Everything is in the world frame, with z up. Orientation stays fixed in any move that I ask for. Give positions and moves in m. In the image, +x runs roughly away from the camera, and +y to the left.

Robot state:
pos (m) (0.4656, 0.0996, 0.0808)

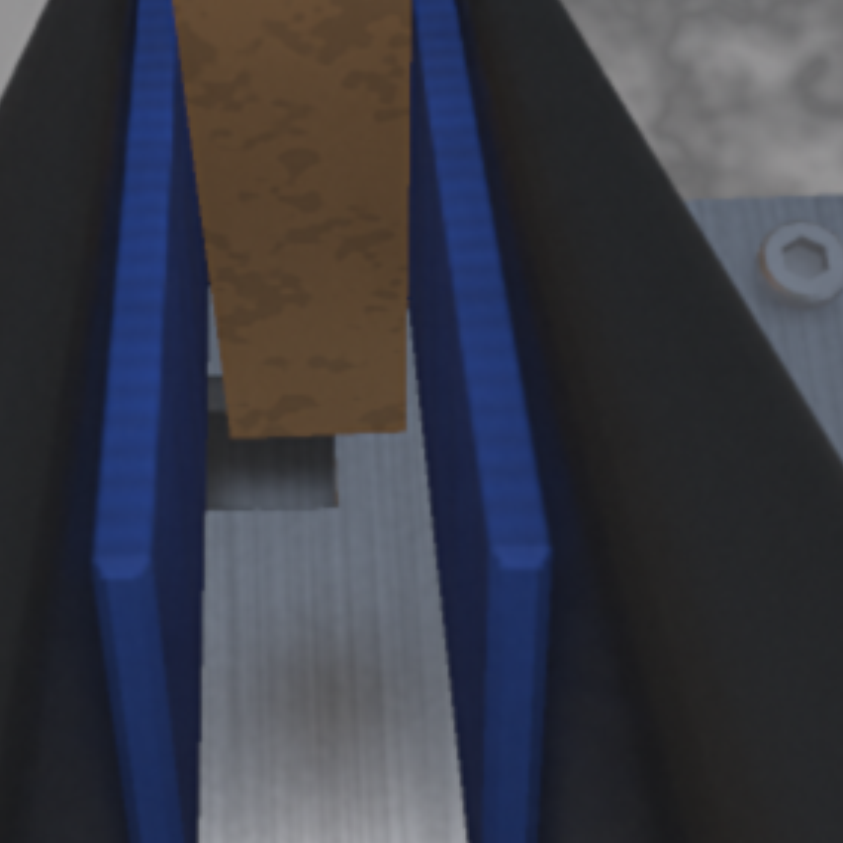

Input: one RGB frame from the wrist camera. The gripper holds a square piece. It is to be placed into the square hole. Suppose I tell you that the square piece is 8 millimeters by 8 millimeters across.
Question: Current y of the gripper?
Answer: 0.0996

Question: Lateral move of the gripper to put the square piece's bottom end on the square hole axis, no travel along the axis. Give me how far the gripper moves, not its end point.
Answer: (0.0090, 0.0036, 0.0000)
